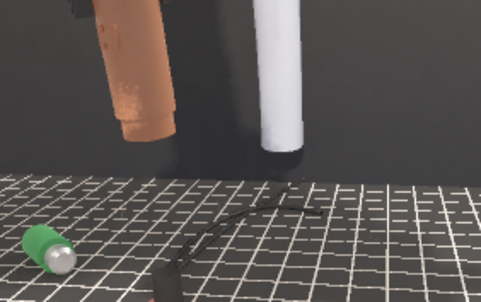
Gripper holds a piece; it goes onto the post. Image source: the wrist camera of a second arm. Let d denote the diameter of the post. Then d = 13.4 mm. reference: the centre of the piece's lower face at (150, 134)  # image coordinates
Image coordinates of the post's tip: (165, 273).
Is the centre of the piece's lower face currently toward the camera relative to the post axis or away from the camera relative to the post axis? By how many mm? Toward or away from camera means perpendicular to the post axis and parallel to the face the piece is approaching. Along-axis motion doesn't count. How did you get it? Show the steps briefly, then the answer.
Leading end at (150, 134), post at (165, 273)
Gap along the axis ≈ 61.3 mm
Pushed straight on, it lands at (166, 272)
Its miss has a component of 0.4 px away from the camera
Scale that way ≈ 1.0 px/mm
Offset = 0.4 / 1.0 = 0.4 mm
=> away, 0.4 mm

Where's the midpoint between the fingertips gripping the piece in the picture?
(128, 9)

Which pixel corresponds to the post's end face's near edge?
(166, 280)

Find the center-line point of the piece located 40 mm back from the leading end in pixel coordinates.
(130, 27)

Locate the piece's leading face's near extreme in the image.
(150, 141)

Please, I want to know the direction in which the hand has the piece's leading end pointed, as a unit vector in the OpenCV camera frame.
[0.09, 0.89, 0.44]

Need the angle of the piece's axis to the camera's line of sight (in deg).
77°

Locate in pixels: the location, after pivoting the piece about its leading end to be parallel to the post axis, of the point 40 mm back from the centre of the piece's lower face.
(137, 26)

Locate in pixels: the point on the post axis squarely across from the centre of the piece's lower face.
(149, 135)

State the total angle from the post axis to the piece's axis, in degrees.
4°
